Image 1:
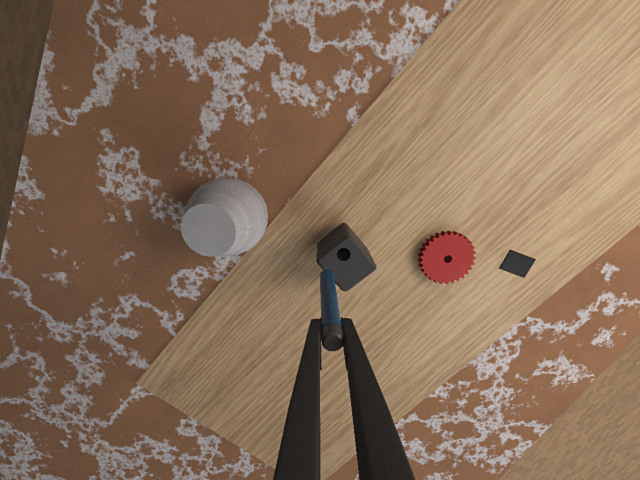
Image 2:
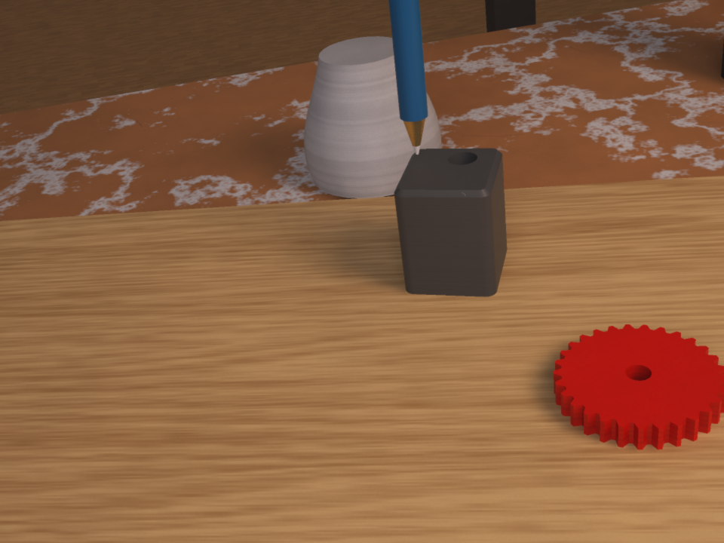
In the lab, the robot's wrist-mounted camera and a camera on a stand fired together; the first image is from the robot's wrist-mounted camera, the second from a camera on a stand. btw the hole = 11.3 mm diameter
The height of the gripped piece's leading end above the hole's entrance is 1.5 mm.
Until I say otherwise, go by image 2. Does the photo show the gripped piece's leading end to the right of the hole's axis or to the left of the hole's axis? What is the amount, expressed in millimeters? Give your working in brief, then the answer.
Leading end at x=417, y=154, hole at x=462, y=158
Gap along the axis ≈ 1.5 mm
Pushed straight in, it lands at x=417, y=157
Its miss has a component of 44.8 px to the left
Scale that way ≈ 2.61 px/mm
Offset = 44.8 / 2.61 = 17.2 mm
Answer: 17.2 mm left
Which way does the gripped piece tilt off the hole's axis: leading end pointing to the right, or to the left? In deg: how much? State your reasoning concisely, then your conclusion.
Leading end at x=417, y=154
50 mm back along its center line: x=406, y=26
If it were straight, that would be at x=404, y=26
The difference has a component of 2.0 px to the right
At about 2.8 px/mm, that's 2.0 / 2.8 = 0.7 mm
Its tail end leans asin(0.7 / 50) = 1° that way, so its leading end points to the left
Answer: 1 deg left
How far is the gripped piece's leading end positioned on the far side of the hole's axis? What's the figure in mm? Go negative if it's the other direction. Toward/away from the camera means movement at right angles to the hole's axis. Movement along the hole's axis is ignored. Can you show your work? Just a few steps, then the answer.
Image 2: leading end at x=417, y=154, hole at x=462, y=158
Image 1: leading end at x=326, y=268, hole at x=343, y=254
Let g be the gap along the axis, d the offset away from image 2's camera, and s the offset to the right in image 2
s ≈ -17.1 mm
In image 2 it looks 3.2 mm out along the axis: 0.91 g + 0.42 d + 0.01 s = 3.2
In image 1 it looks 7.3 mm out along the axis: 0.34 g - 0.73 d - 0.59 s = 7.3
Solving: g = 1.6 mm, d = 4.6 mm
Answer: 4.6
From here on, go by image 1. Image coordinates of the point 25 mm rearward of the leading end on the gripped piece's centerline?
x=327, y=280
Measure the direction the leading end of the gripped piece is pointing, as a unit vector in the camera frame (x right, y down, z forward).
[-0.01, -0.28, 0.96]
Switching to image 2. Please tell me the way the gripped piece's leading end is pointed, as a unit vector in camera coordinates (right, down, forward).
[0.11, 0.84, 0.53]
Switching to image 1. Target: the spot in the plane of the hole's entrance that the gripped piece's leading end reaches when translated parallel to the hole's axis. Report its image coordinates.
x=326, y=267
